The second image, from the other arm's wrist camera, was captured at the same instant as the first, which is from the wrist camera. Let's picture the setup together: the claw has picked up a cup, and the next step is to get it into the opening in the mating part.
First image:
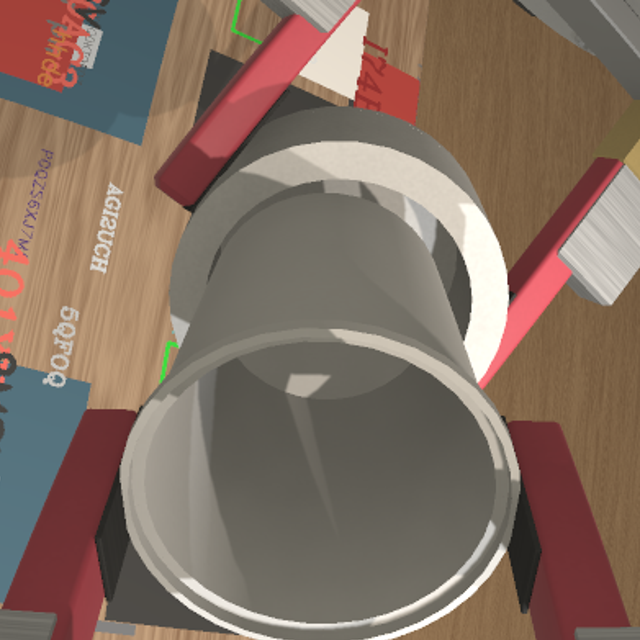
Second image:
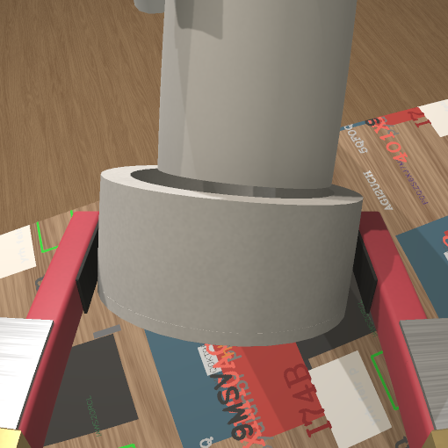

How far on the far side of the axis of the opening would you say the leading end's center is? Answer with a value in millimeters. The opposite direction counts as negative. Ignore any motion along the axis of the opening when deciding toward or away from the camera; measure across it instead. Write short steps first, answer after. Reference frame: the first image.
The first image: leading end at (326, 302), opening at (338, 307)
The second image: leading end at (244, 174), opening at (232, 180)
Let g be the gap along the axis, d the offset away from the first image's camera, and s the offset to the right in the first image
s ≈ -2.1 mm
In the first image it looks -0.7 mm out along the axis: 0.43 g + 0.9 d + 0.01 s = -0.7
In the second image it looks 1.5 mm out along the axis: 0.99 g + 0.08 d - 0.08 s = 1.5
Solving: g = 1.5 mm, d = -1.5 mm
=> -1.5
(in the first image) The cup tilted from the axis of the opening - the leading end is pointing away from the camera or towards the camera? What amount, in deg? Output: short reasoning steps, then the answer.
Leading end at (326, 302)
50 mm back along its center line: (320, 487)
If it were straight, that would be at (320, 487)
The difference has a component of 0.0 px away from the camera
At about 6.98 px/mm, that's 0.0 / 6.98 = 0.0 mm
Its rear end leans asin(0.0 / 50) = 0° that way
=> 0 degrees
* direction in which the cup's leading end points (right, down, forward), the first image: [0.01, -0.56, 0.83]
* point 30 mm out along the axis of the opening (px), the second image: (245, 42)
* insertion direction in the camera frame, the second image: [-0.09, 0.97, 0.23]
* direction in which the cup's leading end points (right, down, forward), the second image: [-0.09, 0.97, 0.23]
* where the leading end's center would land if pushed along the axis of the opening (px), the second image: (244, 181)
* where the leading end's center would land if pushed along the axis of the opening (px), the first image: (326, 298)
